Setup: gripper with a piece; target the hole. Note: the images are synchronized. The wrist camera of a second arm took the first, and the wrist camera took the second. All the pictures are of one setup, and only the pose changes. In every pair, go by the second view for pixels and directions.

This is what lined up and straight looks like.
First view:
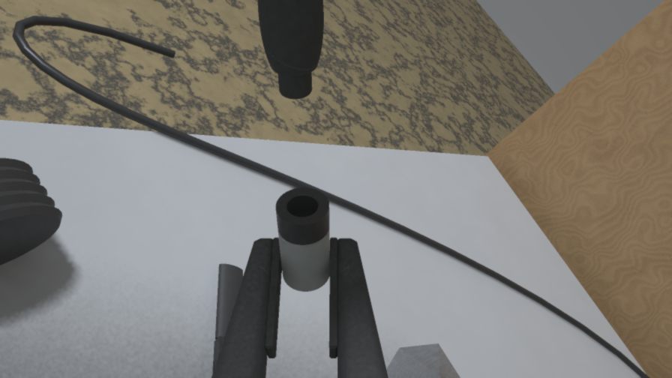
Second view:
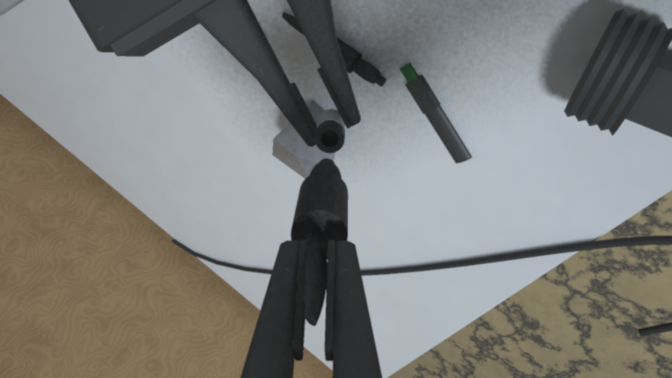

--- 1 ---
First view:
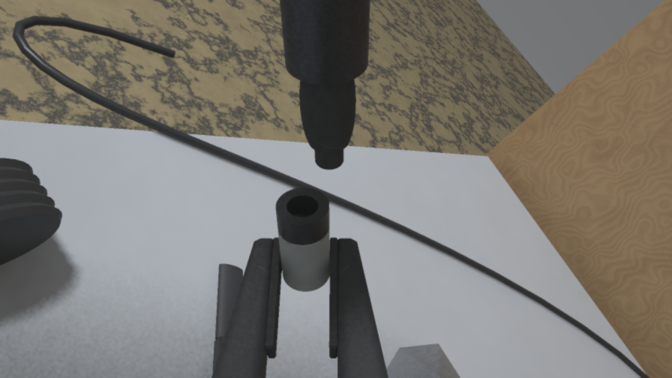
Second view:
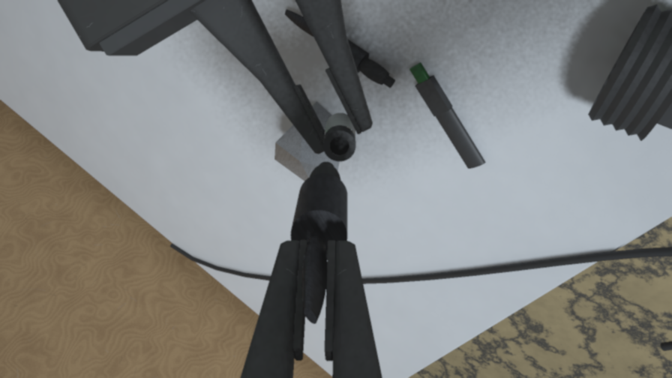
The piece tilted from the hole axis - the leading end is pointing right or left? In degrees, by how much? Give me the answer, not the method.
0°
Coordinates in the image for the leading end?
(326, 169)
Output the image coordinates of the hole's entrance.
(339, 146)

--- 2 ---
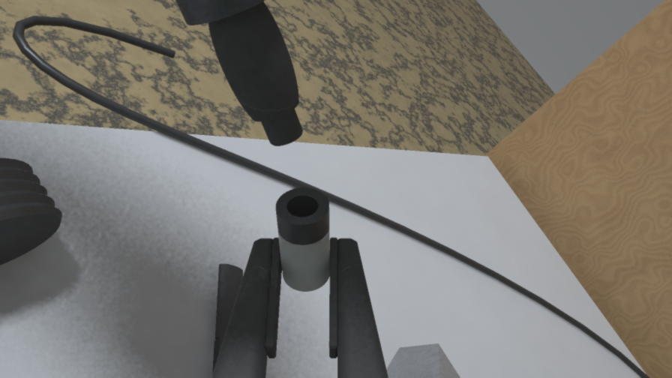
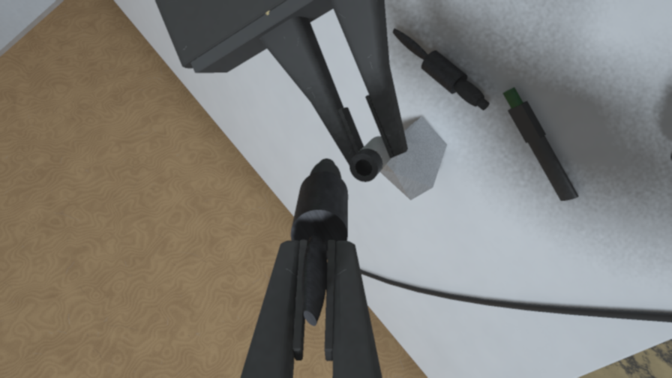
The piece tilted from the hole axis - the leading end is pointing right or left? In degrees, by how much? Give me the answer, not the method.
20° left
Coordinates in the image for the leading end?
(326, 166)
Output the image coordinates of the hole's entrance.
(363, 168)

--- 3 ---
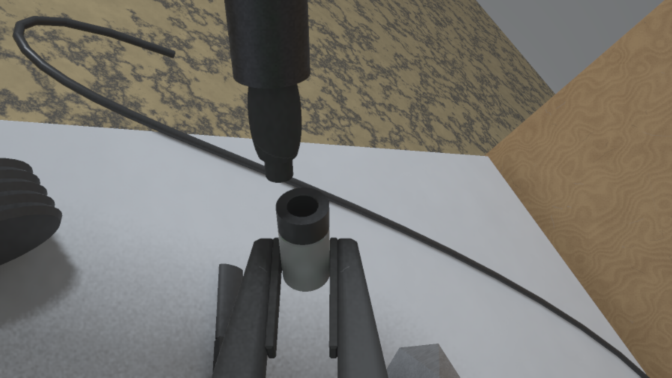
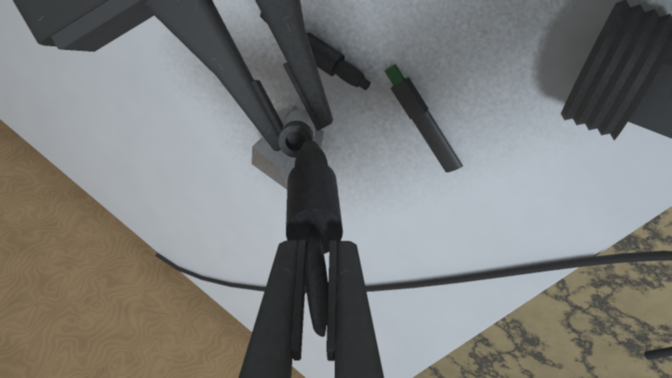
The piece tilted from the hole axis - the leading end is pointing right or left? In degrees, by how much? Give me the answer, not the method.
7° left
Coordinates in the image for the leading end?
(310, 148)
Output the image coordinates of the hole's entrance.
(295, 141)
